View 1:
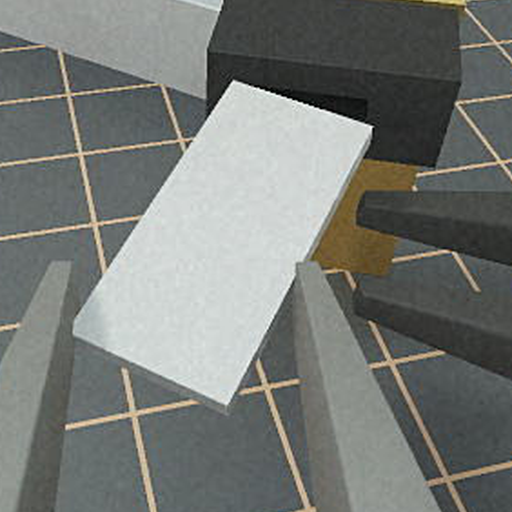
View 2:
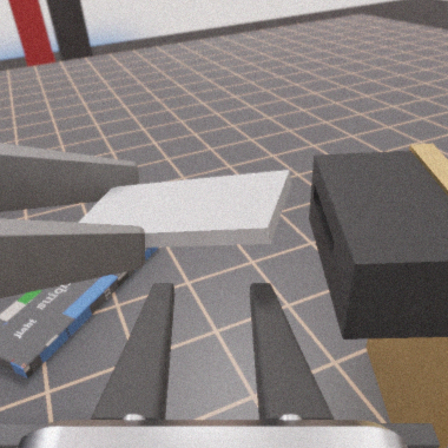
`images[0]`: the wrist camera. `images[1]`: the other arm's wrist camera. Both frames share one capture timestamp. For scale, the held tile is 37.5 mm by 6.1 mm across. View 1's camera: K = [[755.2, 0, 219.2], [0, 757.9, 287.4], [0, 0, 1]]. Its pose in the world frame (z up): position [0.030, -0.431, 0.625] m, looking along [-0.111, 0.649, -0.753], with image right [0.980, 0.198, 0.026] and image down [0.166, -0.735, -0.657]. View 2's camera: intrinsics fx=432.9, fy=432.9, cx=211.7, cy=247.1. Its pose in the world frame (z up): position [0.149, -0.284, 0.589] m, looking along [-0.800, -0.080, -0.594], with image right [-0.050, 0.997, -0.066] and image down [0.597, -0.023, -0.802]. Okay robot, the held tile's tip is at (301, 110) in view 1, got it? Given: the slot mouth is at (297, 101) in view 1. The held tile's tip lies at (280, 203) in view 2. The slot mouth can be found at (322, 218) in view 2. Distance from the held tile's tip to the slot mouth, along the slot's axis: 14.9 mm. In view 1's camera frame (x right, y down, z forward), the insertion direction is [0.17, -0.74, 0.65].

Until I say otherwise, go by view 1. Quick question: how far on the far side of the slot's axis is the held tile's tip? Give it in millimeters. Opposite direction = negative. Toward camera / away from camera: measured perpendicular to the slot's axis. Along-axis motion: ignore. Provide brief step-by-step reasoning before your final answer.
View 1: tip at (301, 110), slot at (297, 101)
View 2: tip at (280, 203), slot at (322, 218)
Let g be the gap along the axis, d the offset away from view 1's camera, and s the offset to the right in view 1
s ≈ 1.4 mm
In view 1 it looks 2.2 mm out along the axis: 0.57 g + 0.82 d = 2.2
In view 2 it looks 13.6 mm out along the axis: 0.98 g + 0.11 d - 0.15 s = 13.6
Solving: g = 15.0 mm, d = -7.7 mm
Final answer: -7.7

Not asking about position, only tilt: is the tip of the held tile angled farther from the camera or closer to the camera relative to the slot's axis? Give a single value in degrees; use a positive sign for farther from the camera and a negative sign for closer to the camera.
-13

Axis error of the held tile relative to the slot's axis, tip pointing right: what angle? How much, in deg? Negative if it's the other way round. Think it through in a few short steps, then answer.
Tip at (301, 110)
50 mm back along its center line: (210, 264)
If it were straight, that would be at (275, 252)
The difference has a component of 64.0 px left
At about 4.66 px/mm, that's 64.0 / 4.66 = 13.7 mm
Its tail end leans asin(13.7 / 50) = 16° that way, so its tip points right
Final answer: 16

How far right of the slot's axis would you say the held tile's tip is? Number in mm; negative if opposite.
1.4

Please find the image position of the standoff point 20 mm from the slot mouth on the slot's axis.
(288, 147)

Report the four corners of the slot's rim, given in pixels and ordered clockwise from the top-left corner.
(228, 82), (369, 99), (365, 120), (227, 102)

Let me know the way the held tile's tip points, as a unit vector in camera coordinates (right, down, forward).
[0.45, -0.78, 0.43]

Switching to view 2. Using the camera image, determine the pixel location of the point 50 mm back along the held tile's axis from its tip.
(153, 212)

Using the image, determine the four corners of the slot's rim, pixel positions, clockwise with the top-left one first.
(314, 183), (334, 242), (332, 259), (313, 198)

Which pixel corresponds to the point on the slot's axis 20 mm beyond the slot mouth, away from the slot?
(265, 220)

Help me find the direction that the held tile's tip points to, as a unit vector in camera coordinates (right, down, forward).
[0.91, -0.02, -0.40]

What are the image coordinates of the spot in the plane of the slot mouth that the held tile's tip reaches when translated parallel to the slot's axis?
(325, 201)

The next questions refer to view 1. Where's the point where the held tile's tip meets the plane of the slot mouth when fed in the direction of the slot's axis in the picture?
(307, 77)

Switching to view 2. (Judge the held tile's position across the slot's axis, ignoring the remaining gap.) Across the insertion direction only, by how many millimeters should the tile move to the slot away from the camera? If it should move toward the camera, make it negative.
+5.6 mm
